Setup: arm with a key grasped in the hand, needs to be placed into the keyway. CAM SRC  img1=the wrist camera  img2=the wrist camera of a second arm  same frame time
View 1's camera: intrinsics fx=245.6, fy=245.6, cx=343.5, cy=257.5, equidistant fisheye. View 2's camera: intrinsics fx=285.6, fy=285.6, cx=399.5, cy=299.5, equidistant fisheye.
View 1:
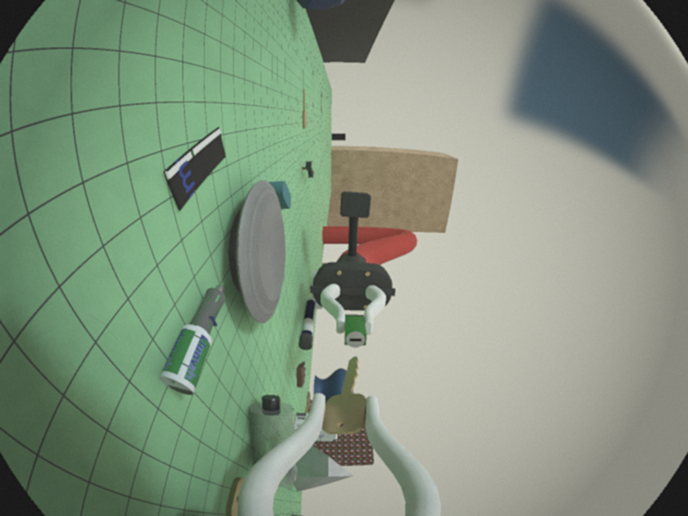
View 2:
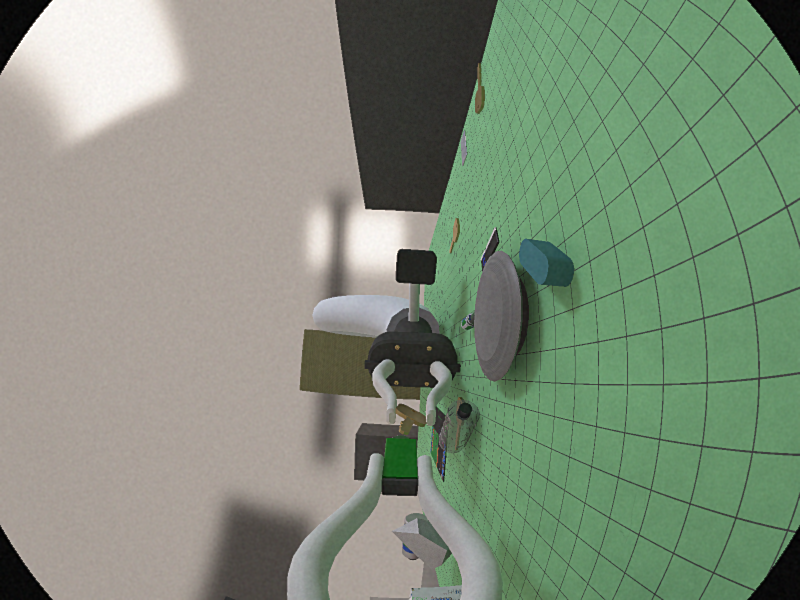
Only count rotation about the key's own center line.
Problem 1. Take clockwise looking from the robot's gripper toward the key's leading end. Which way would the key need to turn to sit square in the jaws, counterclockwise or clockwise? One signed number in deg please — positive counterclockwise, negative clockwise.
-26
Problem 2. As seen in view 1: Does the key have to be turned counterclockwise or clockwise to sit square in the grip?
clockwise
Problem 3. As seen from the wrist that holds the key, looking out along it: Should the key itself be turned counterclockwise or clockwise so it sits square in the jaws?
clockwise
